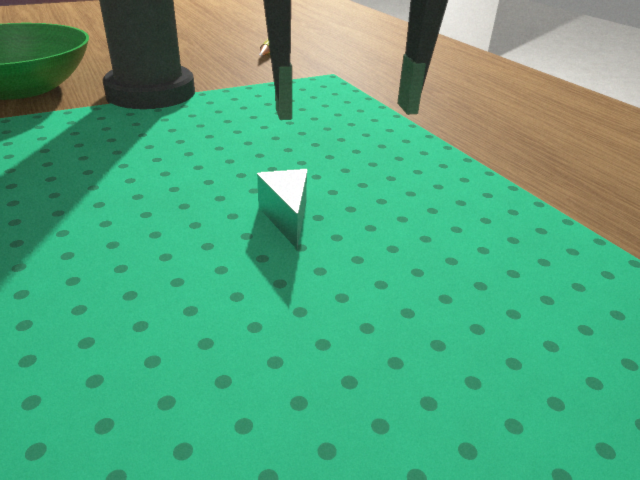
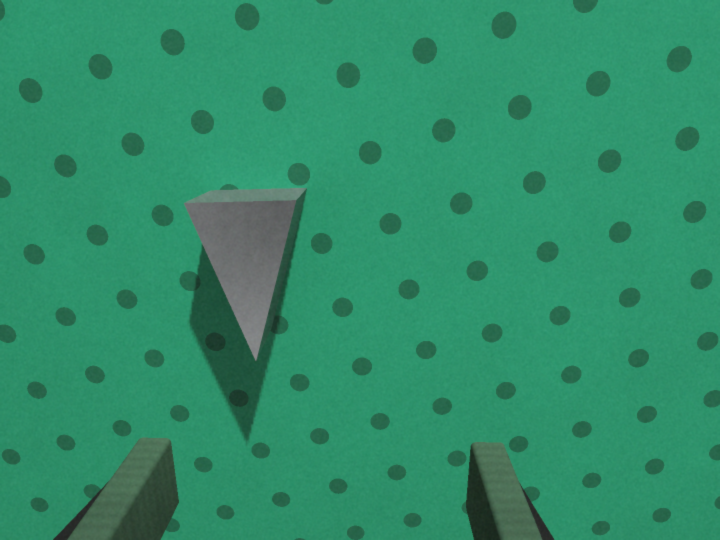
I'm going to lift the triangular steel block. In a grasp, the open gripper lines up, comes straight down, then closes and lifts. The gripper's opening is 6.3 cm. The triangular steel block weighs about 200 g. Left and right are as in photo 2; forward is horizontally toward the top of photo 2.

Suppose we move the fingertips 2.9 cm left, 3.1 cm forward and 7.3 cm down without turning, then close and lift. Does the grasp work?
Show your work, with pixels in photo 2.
Open fingertips: (161, 245) and (346, 246)
Their height above the table: 1.4 cm
Way in: clear.
The fingers overlap it by 1.3 cm from their tips.
Width at the pads: 2.7 cm
Once gripped, the pads press on it about 20° from head-on.
Weight: about 200 g
Center of mass: (255, 247), 0.1 cm horizontally from the middle of where it's gripped
The pads can hold that.
Answer: Yes.

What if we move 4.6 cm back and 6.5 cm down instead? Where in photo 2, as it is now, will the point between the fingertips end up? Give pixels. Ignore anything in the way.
(340, 456)

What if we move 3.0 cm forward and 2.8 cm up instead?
(298, 433)
